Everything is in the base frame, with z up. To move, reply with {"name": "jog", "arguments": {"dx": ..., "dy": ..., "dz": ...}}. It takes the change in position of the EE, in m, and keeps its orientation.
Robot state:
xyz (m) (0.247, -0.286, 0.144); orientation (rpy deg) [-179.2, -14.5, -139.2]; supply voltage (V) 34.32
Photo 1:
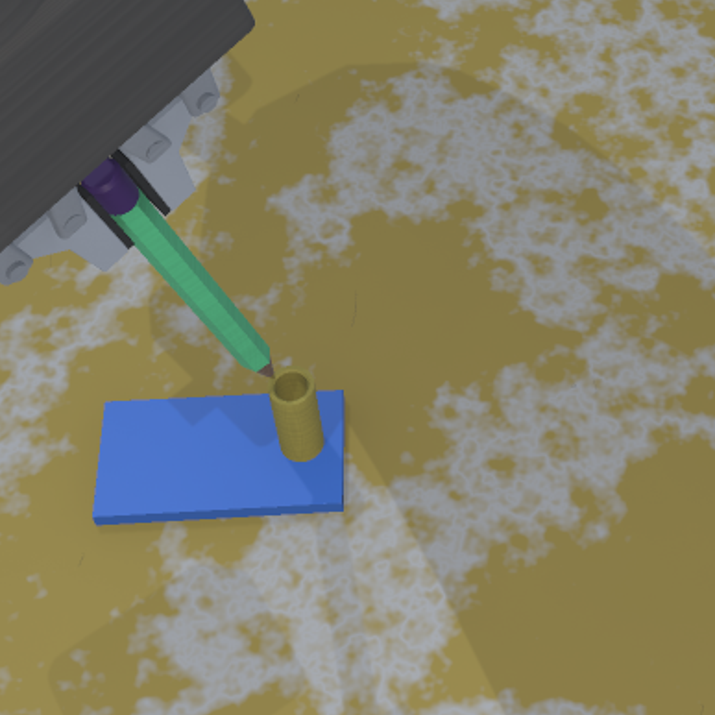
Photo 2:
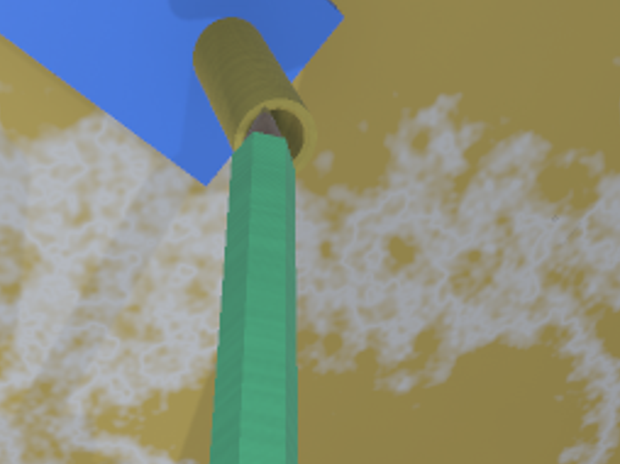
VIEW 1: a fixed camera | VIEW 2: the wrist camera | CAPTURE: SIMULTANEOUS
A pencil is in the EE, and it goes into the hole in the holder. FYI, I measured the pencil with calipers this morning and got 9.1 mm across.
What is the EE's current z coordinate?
0.144
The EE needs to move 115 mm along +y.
{"name": "jog", "arguments": {"dx": 0.000, "dy": 0.115, "dz": 0.000}}
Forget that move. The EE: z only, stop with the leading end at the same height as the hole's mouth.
{"name": "jog", "arguments": {"dx": 0.000, "dy": 0.000, "dz": 0.000}}
